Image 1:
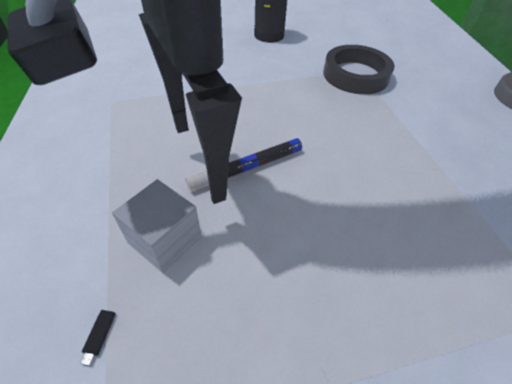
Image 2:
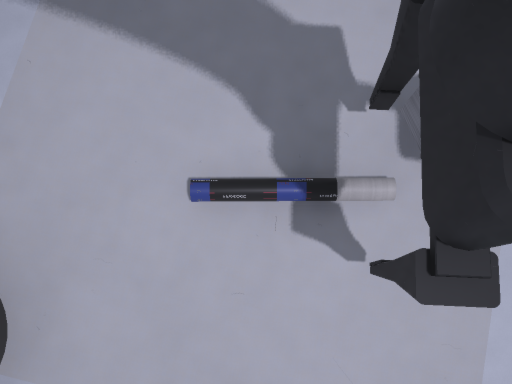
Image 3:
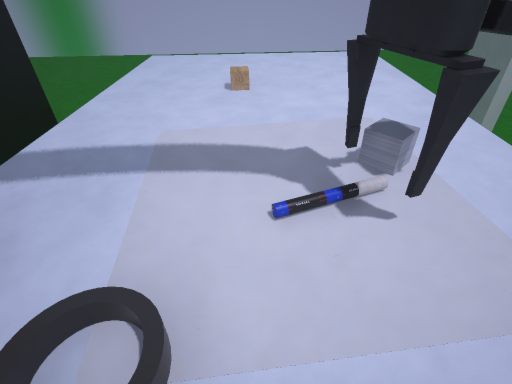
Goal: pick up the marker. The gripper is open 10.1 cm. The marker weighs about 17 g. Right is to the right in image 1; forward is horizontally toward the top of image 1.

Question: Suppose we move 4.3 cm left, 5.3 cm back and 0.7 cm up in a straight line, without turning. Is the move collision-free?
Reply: No
